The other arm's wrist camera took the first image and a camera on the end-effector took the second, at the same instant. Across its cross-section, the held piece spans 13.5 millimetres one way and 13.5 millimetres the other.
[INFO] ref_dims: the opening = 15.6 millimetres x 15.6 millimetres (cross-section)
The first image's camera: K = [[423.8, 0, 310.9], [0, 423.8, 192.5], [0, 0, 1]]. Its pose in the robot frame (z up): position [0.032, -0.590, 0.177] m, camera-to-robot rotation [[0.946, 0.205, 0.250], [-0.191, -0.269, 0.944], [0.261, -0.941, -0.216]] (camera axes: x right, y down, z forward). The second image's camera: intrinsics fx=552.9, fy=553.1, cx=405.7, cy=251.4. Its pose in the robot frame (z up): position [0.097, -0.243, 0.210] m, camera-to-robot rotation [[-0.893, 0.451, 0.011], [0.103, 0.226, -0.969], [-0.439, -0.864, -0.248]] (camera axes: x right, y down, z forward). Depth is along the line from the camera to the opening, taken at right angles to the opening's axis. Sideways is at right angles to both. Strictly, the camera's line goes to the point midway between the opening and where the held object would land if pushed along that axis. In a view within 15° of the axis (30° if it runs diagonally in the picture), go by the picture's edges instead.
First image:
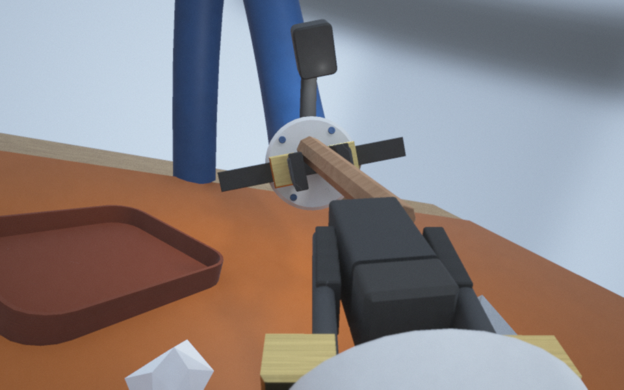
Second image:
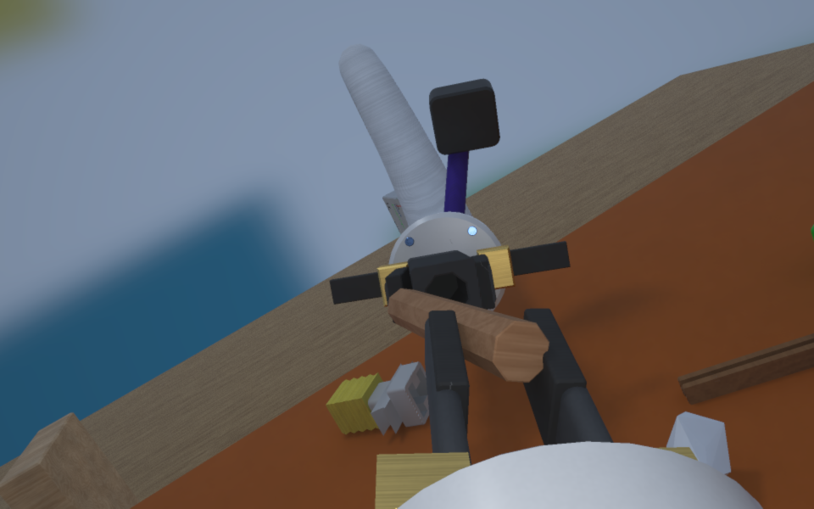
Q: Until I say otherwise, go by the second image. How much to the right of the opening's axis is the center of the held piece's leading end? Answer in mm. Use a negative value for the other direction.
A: -16.6

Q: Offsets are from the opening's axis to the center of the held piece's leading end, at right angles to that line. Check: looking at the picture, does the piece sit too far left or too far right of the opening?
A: Too far left

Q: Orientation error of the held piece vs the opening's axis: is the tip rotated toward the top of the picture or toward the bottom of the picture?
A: down

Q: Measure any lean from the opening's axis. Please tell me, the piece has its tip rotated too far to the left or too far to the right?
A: Too far to the left.

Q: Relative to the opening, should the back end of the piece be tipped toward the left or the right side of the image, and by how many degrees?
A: Toward the left side, 15.7 degrees

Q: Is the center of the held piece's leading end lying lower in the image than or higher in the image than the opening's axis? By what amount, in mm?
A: lower, 4.0 mm
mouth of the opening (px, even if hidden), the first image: [361, 228]
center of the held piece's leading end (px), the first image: [401, 221]
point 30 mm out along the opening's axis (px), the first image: [344, 193]
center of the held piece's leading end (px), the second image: [405, 306]
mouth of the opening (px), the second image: [447, 294]
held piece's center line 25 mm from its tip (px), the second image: [426, 314]
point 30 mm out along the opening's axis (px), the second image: [455, 306]
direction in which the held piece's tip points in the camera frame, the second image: [-0.29, -0.02, 0.96]
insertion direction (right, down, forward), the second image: [-0.02, -0.06, 1.00]
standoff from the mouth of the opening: 4.2 mm
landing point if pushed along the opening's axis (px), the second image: [404, 304]
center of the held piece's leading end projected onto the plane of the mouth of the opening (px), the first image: [404, 227]

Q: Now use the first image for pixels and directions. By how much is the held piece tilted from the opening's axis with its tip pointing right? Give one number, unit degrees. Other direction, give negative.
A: 14.0

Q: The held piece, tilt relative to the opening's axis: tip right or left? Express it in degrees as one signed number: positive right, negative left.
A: 14.0

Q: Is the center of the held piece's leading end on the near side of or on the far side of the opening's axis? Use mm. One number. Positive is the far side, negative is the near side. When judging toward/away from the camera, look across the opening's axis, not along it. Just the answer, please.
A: 9.2

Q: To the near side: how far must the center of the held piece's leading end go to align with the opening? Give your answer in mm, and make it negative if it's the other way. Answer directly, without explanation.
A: 9.2
